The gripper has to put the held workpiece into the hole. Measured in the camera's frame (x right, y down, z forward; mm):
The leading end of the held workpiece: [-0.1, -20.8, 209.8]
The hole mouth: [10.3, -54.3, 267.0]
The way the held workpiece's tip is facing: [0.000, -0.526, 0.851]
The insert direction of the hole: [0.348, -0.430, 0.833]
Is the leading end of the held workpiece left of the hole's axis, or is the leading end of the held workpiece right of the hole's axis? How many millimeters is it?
13.3 mm right

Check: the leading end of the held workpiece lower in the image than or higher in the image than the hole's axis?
lower

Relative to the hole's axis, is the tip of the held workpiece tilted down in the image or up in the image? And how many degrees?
4° up

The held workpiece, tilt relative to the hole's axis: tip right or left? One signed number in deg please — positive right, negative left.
-20
